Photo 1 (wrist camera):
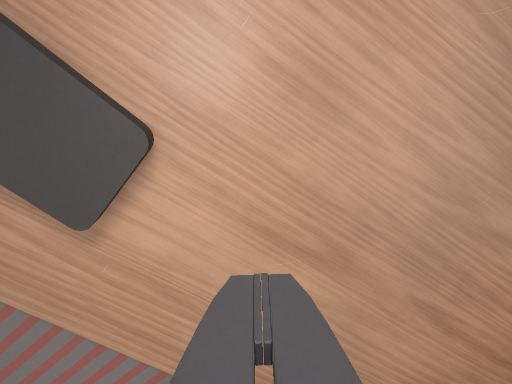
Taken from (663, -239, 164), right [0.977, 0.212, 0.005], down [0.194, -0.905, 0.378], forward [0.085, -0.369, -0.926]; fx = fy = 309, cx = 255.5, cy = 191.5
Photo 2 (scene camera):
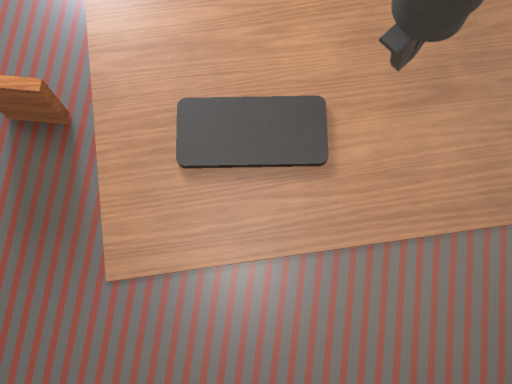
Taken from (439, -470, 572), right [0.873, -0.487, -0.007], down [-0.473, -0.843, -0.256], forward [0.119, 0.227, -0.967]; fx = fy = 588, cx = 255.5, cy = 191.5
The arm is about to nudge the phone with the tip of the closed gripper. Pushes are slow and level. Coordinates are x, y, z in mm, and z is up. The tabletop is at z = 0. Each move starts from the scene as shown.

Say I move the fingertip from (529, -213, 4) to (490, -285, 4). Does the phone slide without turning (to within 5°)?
No

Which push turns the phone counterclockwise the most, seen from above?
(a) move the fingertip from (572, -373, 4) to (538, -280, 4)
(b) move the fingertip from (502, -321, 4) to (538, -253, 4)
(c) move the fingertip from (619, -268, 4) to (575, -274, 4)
(a)

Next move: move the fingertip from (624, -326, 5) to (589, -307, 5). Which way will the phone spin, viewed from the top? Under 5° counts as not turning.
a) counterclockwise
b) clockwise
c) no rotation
c

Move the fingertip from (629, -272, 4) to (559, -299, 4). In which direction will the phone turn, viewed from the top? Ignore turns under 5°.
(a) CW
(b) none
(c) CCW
a

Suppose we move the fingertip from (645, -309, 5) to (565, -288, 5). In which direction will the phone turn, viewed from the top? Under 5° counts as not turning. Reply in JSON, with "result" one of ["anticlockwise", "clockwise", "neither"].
{"result": "neither"}

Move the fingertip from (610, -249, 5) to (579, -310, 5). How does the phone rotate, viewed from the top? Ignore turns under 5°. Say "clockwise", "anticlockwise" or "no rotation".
clockwise

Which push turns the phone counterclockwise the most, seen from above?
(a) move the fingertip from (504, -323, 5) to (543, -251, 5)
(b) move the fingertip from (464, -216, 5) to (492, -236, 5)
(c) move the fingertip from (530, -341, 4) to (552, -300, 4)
(c)
